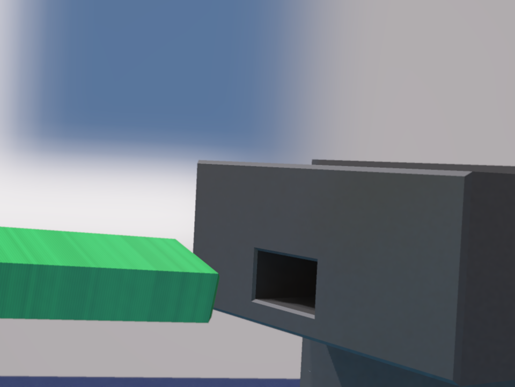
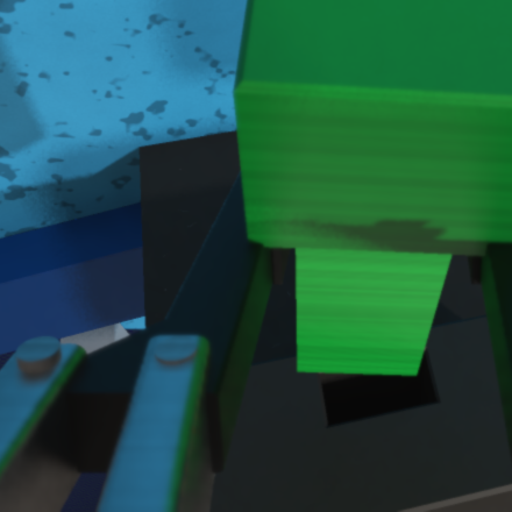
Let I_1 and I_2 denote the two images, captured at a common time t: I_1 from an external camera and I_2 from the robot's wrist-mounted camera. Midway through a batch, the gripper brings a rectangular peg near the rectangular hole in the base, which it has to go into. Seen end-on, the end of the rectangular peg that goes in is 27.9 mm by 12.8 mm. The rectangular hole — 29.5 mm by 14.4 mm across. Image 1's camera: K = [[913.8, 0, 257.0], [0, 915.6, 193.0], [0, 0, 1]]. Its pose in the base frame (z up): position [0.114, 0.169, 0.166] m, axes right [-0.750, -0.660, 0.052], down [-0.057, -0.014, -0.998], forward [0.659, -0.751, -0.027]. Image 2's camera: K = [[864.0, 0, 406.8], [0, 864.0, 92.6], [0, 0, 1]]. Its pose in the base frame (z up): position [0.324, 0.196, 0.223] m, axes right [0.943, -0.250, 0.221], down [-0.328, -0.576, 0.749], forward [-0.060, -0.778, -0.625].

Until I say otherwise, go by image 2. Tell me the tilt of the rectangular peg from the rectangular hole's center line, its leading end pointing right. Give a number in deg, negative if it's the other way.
-5
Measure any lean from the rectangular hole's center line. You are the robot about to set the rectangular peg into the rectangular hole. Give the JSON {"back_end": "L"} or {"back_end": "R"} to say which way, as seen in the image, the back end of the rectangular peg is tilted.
{"back_end": "R"}
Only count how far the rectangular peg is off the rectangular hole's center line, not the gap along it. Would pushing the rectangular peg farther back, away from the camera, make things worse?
No
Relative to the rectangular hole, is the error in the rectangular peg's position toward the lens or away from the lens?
Toward the lens
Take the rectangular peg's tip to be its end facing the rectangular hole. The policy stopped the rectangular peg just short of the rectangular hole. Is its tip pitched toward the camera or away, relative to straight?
Its tip is pitched away from the camera.
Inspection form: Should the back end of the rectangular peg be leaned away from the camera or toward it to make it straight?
The back end should be leaned 3° away from the camera.
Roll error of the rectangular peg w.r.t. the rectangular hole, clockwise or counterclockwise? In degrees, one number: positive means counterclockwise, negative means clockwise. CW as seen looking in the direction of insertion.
-12
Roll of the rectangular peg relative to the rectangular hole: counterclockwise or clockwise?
Clockwise
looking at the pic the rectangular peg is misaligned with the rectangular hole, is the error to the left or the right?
to the left
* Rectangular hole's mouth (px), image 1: (282, 281)
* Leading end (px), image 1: (195, 279)
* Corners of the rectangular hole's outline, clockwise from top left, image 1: (255, 250), (315, 261), (312, 315), (252, 299)
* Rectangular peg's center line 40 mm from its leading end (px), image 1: (42, 271)
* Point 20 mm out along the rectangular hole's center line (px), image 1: (221, 283)
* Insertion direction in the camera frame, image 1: [0.84, 0.03, 0.55]
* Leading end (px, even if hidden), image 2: (357, 348)
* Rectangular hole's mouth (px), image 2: (377, 386)
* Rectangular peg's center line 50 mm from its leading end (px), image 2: (370, 252)
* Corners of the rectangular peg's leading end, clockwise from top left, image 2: (305, 326), (410, 330), (410, 372), (302, 368)
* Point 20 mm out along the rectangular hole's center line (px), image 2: (376, 355)
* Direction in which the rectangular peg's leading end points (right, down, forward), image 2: [-0.10, 0.61, 0.79]
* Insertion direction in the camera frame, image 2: [-0.01, 0.64, 0.77]
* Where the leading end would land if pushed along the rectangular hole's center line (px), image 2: (361, 397)
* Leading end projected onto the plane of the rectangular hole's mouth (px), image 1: (293, 276)
